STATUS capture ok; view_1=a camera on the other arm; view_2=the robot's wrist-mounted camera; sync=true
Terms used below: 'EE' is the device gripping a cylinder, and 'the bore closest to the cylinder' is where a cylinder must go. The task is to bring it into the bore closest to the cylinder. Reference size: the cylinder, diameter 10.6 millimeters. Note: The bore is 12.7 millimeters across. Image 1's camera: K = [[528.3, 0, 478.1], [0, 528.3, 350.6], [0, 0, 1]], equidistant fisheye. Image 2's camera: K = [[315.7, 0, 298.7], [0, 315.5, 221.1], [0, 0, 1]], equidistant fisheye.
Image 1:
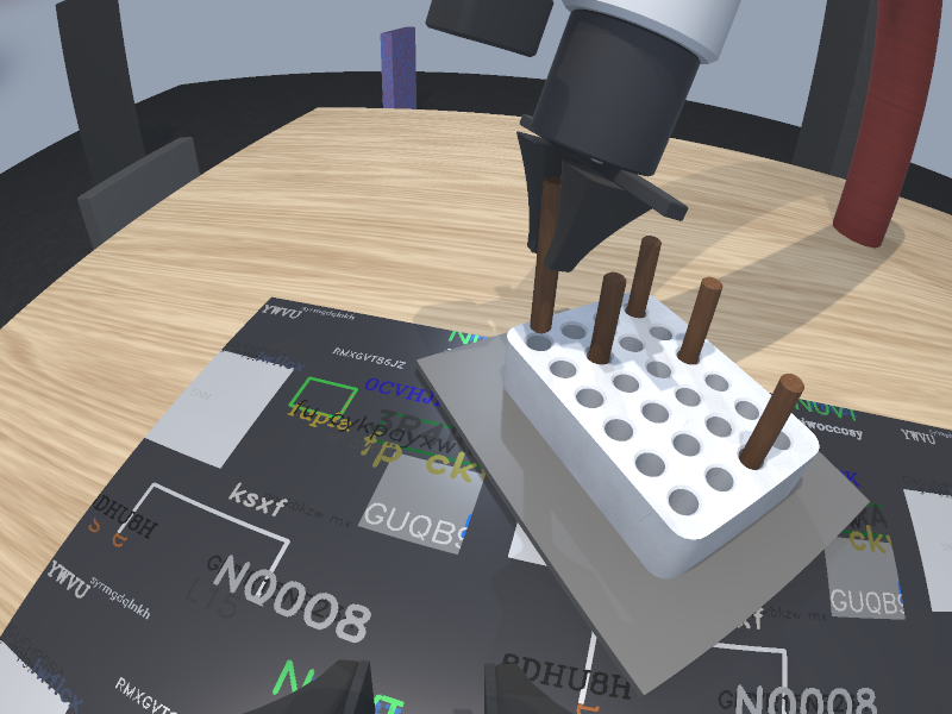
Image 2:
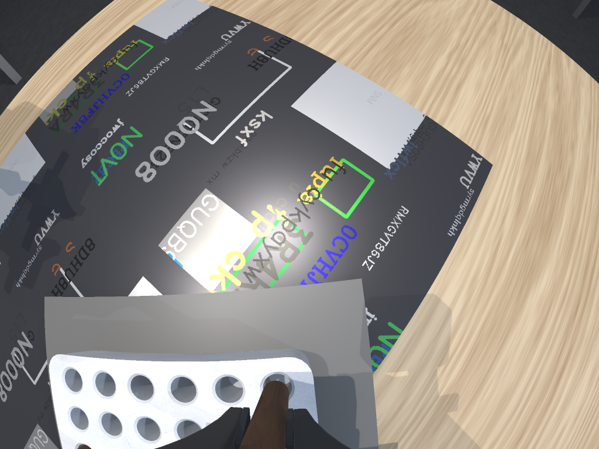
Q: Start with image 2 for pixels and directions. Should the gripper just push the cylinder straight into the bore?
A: Yes. It's lined up and straight, so guide it straight in.
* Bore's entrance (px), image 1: [539, 341]
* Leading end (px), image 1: [540, 328]
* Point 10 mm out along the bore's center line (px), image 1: [541, 325]
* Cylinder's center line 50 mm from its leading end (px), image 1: [550, 237]
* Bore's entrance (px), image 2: [277, 388]
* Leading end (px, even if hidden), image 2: [276, 392]
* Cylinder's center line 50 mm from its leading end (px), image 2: [265, 437]
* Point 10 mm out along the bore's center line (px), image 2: [276, 393]
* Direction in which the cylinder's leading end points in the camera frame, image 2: [-0.02, 0.28, 0.96]
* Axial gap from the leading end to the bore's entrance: 0.84 cm
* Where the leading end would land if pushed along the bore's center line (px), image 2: [277, 387]
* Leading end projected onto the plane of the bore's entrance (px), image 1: [538, 341]
